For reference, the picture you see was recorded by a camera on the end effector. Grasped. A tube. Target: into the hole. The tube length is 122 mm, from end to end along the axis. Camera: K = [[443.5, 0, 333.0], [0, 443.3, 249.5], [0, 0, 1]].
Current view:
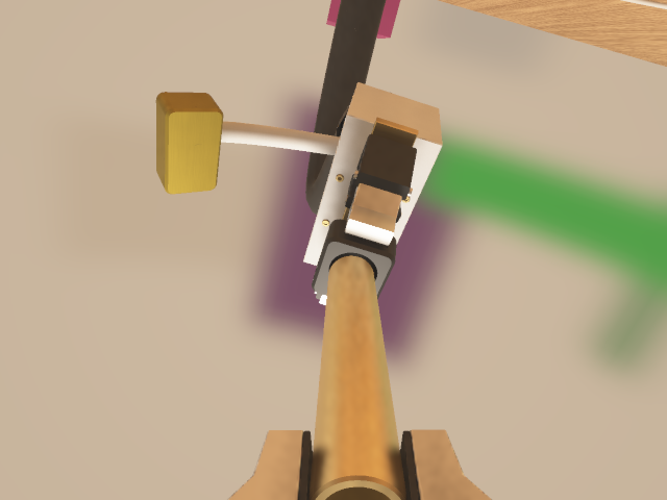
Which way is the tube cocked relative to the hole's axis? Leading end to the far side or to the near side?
far side
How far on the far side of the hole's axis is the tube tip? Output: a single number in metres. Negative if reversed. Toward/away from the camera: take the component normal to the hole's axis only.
-0.009
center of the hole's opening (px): (353, 271)
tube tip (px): (351, 277)
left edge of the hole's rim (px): (329, 267)
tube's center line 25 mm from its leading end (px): (351, 301)
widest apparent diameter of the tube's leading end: 45 px
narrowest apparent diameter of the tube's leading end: 41 px
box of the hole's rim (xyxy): [329, 252, 377, 290]
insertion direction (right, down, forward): [0.15, -0.61, 0.78]
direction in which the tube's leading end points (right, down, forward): [0.03, -0.35, 0.94]
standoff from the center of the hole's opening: 0.014 m
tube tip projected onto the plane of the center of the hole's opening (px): (354, 258)
